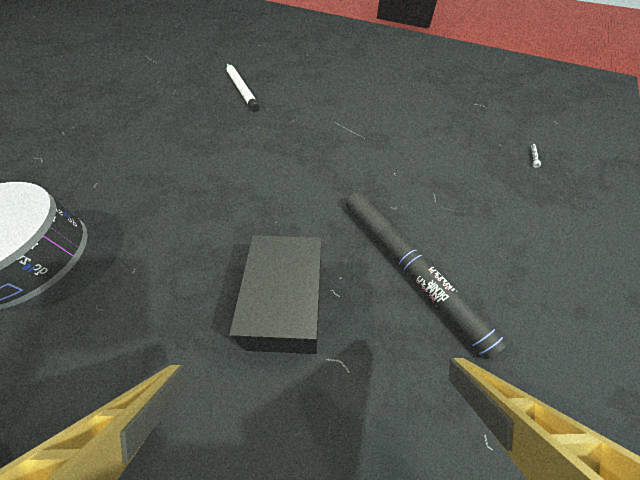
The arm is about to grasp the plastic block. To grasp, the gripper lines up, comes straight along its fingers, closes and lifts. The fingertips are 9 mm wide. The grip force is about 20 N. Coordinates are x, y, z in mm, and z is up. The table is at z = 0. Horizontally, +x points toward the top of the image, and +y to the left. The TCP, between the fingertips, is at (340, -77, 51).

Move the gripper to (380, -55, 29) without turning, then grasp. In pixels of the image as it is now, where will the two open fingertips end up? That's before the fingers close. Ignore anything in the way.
(184, 301) and (373, 297)

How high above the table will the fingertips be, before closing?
29 mm

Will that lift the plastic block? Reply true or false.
true
